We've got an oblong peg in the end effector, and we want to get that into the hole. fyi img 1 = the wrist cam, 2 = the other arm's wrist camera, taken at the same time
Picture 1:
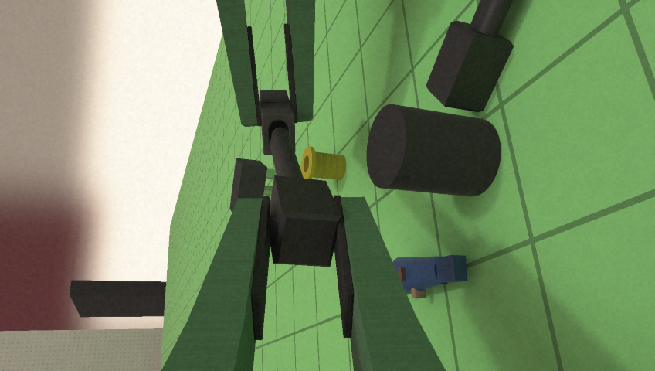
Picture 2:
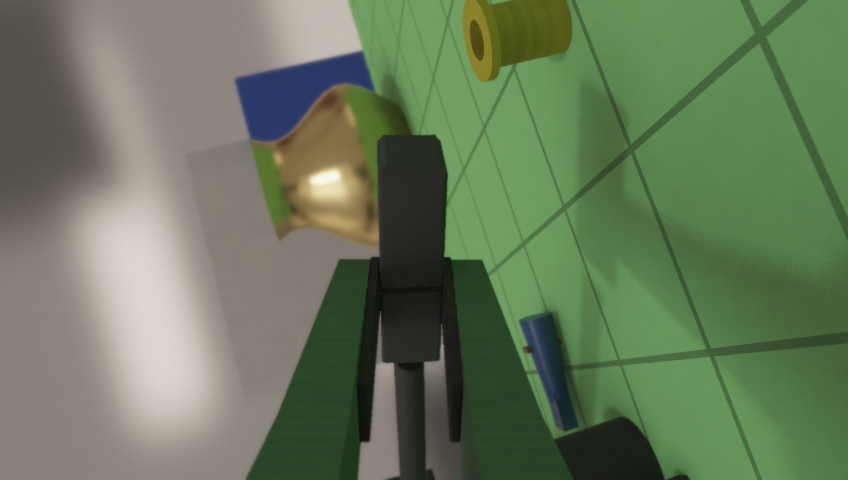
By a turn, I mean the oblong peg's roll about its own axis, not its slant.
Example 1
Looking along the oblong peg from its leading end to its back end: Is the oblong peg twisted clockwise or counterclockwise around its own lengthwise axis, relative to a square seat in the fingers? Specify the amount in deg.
counterclockwise, 10°

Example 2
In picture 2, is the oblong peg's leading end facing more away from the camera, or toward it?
toward

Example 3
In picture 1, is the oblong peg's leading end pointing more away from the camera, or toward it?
away

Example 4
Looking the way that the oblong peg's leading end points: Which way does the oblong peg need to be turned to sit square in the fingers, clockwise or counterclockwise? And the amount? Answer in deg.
counterclockwise, 10°
